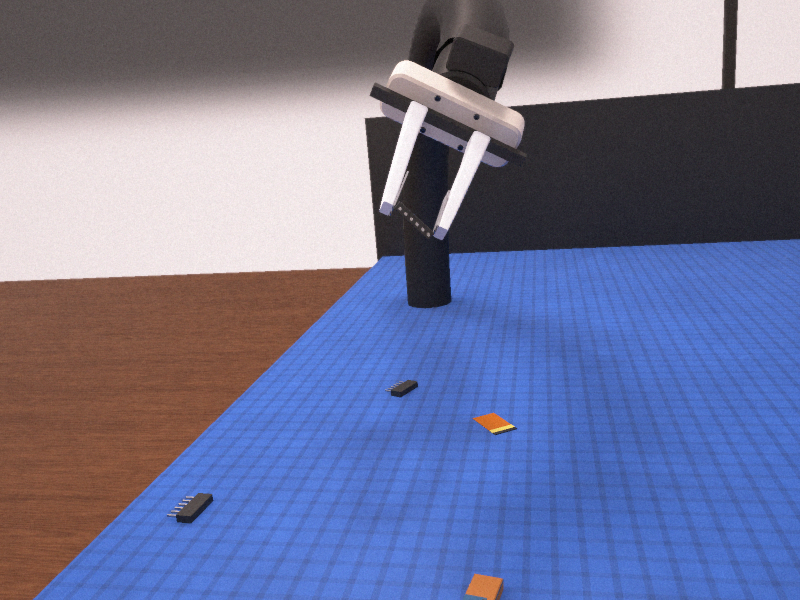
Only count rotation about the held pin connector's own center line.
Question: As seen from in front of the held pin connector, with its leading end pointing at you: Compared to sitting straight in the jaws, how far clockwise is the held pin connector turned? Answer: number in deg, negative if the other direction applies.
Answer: +18.0
